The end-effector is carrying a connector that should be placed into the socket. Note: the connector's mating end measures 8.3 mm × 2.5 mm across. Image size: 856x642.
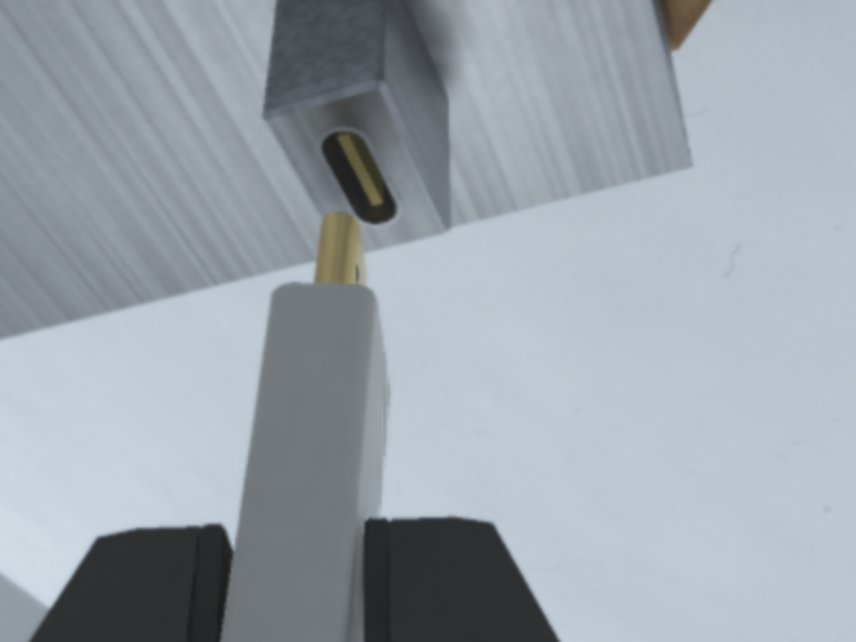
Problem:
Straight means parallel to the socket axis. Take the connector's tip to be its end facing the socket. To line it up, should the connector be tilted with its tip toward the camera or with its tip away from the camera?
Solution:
Tilt it 10° with its tip away from the camera.
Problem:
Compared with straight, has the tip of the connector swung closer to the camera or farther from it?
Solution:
closer
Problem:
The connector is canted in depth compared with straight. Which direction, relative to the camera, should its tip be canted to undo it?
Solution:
Away from the camera
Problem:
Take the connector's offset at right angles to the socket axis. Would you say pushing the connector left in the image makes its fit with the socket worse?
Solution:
Yes
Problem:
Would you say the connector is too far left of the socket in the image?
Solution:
Yes
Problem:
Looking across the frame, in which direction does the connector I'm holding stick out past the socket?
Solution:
To the left.
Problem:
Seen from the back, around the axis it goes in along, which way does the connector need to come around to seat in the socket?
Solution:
Counterclockwise
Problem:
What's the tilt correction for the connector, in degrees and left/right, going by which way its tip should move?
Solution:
3° left
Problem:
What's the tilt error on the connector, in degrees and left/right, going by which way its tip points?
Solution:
3° right
